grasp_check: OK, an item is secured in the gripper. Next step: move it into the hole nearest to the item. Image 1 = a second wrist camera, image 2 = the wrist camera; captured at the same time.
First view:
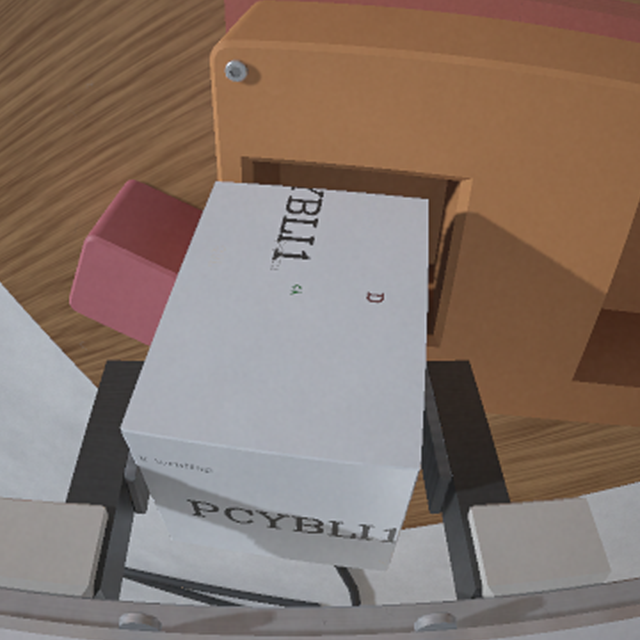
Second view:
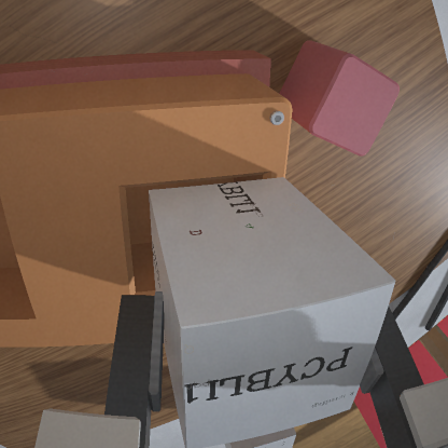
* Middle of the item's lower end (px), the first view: [319, 265]
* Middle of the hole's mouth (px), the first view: [349, 259]
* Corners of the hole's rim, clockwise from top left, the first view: [250, 165], [461, 185], [433, 340], [257, 320]
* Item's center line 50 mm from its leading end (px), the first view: [278, 481]
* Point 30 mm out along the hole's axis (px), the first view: [331, 361]
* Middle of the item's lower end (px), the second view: [218, 243]
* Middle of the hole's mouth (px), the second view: [197, 241]
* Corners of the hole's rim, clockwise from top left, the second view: [125, 190], [265, 177], [253, 280], [136, 296]
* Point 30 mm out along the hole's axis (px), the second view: [222, 310]
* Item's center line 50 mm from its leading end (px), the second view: [275, 361]
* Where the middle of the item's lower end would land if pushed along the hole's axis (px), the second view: [215, 238]
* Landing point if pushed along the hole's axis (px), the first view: [321, 258]

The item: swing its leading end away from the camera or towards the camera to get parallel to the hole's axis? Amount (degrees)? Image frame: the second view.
Towards, 6°

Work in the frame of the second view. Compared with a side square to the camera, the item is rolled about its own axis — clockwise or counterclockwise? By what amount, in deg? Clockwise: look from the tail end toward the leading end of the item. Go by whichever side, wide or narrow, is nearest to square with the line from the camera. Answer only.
Clockwise, 23°
